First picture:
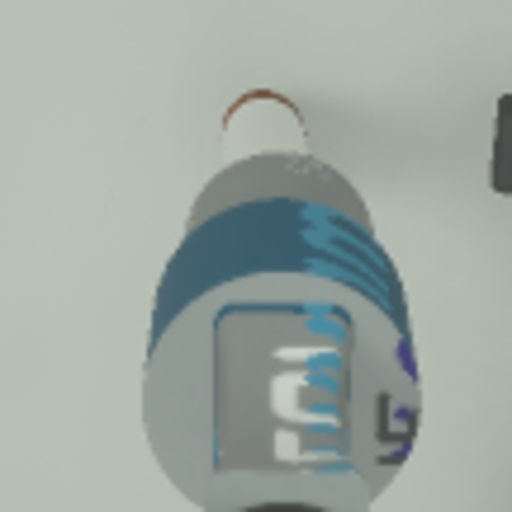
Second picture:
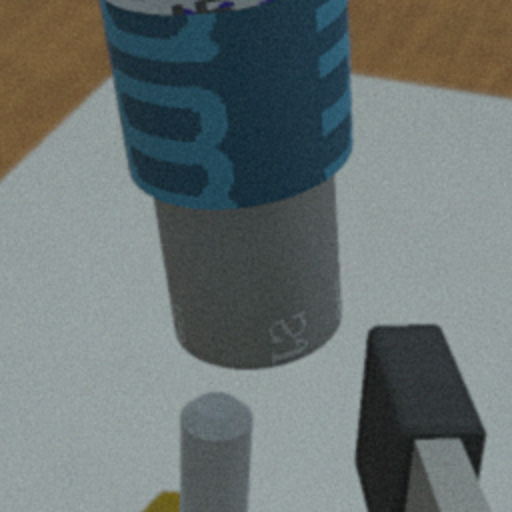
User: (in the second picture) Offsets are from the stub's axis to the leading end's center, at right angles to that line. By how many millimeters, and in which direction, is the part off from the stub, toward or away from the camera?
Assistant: 1.0 mm away from the camera

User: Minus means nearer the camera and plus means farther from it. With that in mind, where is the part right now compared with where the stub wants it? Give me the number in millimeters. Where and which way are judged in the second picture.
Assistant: +1.0 mm

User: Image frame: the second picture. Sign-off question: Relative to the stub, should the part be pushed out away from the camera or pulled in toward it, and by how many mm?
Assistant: In toward the camera, 1.0 mm

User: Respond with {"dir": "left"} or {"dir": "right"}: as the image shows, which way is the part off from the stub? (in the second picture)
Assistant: {"dir": "right"}

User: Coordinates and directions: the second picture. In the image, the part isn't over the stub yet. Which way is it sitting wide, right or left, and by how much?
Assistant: Right, 4.7 mm

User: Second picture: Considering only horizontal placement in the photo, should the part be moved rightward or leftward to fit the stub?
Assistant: It should be moved leftward.

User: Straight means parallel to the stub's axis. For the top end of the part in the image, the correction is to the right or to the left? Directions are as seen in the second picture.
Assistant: right

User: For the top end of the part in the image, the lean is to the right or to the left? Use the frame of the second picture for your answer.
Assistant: left

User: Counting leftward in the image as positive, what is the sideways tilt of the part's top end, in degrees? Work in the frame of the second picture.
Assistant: 8°
